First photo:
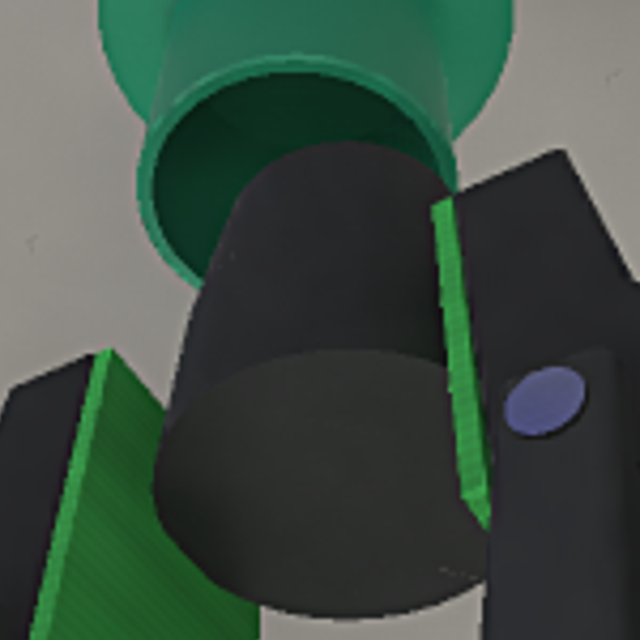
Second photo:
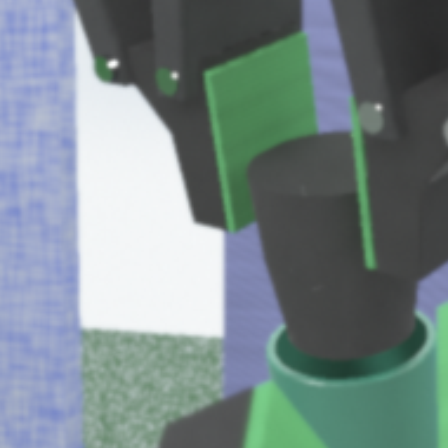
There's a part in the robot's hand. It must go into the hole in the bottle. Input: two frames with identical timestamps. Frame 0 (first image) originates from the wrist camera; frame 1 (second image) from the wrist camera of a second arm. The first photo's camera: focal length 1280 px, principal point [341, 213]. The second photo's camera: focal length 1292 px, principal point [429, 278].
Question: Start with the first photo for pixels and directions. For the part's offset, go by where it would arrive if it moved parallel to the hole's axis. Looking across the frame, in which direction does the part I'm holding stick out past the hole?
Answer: To the right.
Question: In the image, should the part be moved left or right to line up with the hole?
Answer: Left
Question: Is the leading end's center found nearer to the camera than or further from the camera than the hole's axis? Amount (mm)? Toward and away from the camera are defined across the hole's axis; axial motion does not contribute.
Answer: 1 mm further
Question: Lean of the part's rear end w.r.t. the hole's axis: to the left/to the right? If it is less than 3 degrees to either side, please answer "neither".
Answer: neither
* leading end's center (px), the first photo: [346, 242]
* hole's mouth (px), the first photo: [297, 199]
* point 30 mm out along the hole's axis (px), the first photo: [286, 423]
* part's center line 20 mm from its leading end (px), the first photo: [347, 392]
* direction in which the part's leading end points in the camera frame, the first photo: [0.00, -0.58, 0.82]
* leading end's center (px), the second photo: [351, 326]
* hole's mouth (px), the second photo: [351, 338]
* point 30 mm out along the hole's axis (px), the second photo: [334, 184]
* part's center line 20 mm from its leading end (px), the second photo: [340, 222]
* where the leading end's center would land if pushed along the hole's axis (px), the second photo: [354, 352]
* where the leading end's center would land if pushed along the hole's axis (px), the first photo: [346, 211]
